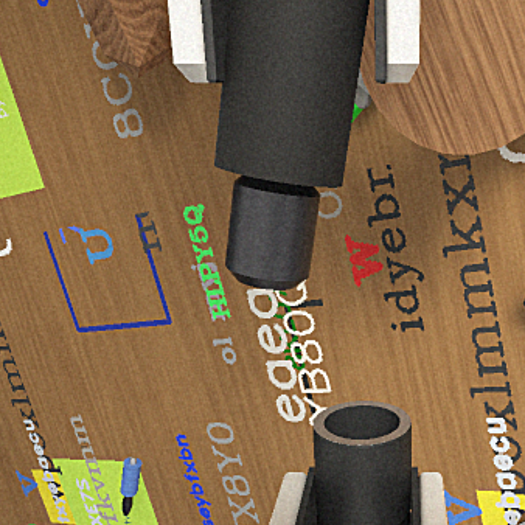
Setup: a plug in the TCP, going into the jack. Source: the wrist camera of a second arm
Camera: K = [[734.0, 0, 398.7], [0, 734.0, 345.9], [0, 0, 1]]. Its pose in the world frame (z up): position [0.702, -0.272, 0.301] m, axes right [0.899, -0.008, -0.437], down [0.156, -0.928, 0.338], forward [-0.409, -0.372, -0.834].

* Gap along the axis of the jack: 0.0247 m
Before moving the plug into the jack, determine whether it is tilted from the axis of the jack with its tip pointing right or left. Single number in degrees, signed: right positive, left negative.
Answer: -10
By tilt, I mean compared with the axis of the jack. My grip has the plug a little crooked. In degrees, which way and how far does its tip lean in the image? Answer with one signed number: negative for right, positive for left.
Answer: 10°
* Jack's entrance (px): [362, 421]
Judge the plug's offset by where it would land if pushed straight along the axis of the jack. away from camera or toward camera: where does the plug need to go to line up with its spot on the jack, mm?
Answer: away from camera, 6.8 mm
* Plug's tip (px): [266, 282]
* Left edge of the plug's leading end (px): [236, 277]
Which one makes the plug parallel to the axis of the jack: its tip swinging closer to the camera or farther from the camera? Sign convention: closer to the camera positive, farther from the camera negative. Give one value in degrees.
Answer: -2
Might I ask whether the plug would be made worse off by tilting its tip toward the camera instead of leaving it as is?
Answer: Yes
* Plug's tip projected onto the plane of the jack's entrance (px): [277, 447]
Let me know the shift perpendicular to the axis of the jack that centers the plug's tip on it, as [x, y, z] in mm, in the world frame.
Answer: [7.1, -0.2, -12.6]
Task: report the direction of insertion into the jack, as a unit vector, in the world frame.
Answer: [0.00, -1.00, 0.02]
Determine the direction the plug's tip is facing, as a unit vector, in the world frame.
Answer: [-0.13, -0.98, 0.15]
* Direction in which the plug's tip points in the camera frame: [-0.17, 0.94, 0.29]
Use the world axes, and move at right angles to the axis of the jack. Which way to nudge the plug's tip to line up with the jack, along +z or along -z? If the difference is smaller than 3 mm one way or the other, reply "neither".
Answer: -z
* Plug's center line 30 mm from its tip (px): [295, 40]
